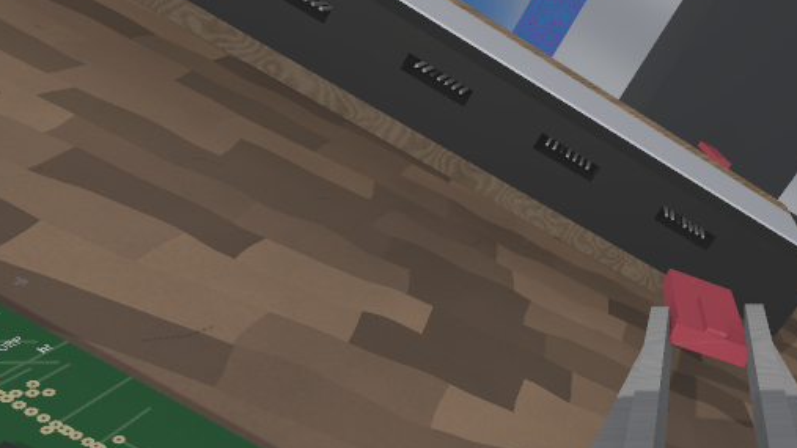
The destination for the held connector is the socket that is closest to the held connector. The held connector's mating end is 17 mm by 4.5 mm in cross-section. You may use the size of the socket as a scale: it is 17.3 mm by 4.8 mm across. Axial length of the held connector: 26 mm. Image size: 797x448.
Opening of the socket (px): x=685, y=228
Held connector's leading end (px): x=696, y=286
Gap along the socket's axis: 16.6 mm
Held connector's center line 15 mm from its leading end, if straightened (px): x=701, y=316
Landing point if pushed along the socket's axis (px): x=692, y=258
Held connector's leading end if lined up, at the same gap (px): x=688, y=253
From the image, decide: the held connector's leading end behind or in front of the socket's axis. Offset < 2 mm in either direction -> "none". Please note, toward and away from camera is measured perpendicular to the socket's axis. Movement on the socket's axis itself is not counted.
Behind
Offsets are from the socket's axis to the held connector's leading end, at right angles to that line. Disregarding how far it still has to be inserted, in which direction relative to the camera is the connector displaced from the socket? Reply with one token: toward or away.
away
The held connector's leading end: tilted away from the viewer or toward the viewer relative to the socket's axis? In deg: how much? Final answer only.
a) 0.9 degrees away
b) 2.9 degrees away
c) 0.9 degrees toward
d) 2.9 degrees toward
d
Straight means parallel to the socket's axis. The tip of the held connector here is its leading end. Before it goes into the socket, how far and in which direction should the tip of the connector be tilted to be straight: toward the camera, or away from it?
2.9° away from the camera
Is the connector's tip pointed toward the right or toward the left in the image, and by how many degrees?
Toward the left, 2.8°
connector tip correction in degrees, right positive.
2.8
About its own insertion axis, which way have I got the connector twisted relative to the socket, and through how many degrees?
Counterclockwise, through 9.0 degrees.
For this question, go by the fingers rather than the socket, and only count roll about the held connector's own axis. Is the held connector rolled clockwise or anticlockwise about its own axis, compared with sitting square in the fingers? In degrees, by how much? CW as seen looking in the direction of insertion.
26.7 degrees clockwise
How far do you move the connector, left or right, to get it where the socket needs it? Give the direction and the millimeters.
1.0 mm left
